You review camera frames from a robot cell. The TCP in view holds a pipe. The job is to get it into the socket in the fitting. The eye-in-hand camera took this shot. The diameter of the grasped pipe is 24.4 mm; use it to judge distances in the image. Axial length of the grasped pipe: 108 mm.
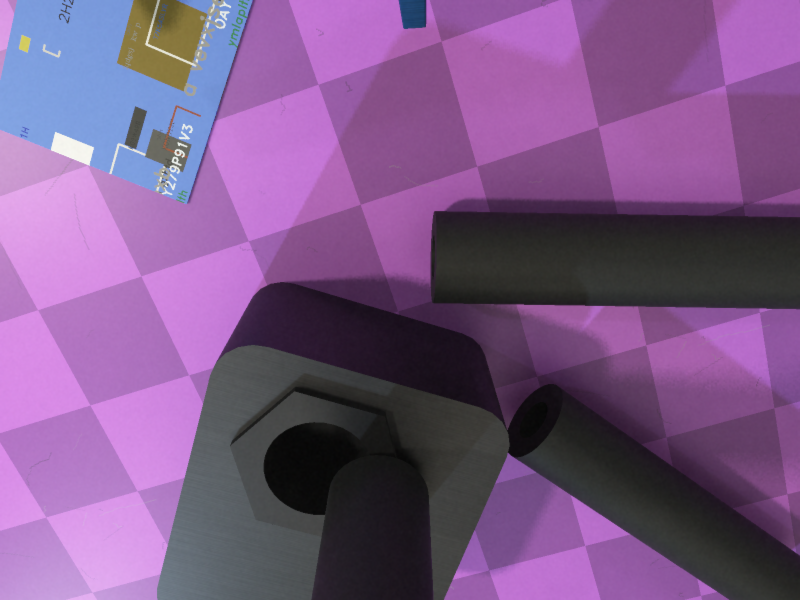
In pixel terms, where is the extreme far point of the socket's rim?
(314, 514)

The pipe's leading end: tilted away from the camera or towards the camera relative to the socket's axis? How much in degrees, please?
2° towards

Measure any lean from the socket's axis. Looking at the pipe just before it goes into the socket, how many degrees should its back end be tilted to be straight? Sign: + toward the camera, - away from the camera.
+2°

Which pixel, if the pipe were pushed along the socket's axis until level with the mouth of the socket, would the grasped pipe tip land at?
(378, 495)

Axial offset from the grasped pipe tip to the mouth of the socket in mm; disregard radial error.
0.6 mm

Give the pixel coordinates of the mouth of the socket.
(318, 469)

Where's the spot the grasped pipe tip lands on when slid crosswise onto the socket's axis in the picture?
(317, 471)

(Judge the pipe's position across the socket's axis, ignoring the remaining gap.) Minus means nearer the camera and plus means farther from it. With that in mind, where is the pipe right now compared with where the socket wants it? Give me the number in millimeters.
+5.6 mm

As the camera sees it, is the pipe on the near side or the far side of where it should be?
the far side

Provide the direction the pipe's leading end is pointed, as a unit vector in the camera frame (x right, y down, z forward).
[0.02, -0.38, 0.92]

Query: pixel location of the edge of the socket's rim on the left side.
(263, 464)

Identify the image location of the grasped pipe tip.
(378, 496)

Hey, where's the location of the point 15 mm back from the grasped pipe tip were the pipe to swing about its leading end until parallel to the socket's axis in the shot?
(377, 539)

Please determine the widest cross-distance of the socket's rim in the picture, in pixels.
110

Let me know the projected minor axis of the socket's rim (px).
92
